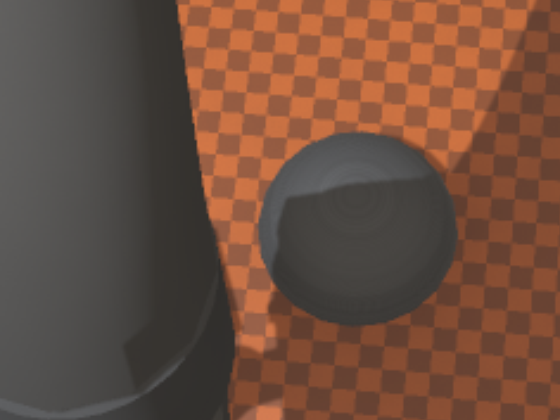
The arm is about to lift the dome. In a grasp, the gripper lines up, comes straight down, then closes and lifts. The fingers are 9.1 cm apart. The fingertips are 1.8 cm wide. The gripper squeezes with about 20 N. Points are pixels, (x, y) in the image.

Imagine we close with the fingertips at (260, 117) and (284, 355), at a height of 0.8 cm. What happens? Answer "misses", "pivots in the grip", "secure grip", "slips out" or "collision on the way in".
slips out
